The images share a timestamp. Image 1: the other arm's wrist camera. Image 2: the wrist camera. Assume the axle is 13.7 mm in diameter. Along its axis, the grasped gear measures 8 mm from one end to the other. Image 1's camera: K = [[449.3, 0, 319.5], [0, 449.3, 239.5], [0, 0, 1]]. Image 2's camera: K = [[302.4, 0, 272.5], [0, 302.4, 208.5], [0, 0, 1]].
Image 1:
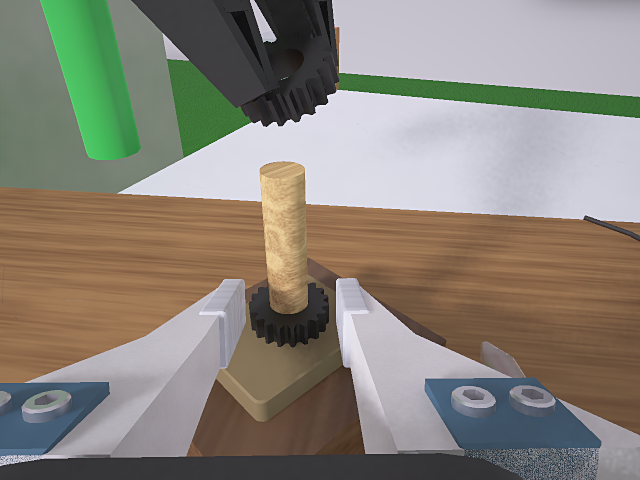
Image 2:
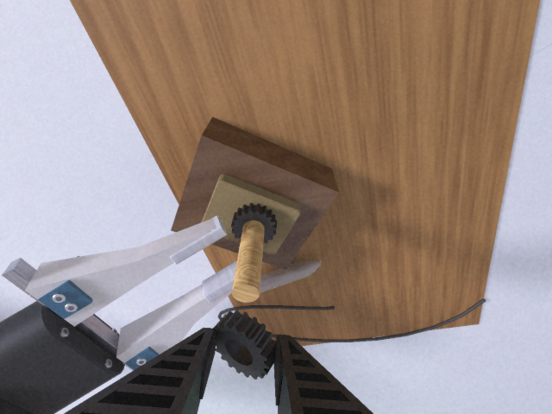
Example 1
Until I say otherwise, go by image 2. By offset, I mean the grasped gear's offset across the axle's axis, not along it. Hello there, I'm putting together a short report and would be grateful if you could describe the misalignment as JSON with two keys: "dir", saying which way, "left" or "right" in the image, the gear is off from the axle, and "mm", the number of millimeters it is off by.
{"dir": "right", "mm": 4.1}

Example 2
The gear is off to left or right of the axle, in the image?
Right

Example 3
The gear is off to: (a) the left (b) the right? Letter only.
b

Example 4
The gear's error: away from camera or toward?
Away from the camera.

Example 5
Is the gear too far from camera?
Yes

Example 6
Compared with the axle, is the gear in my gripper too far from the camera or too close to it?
It's too far from the camera.

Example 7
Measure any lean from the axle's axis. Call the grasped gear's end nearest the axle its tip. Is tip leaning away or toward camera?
away

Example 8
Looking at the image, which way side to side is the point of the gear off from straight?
Right
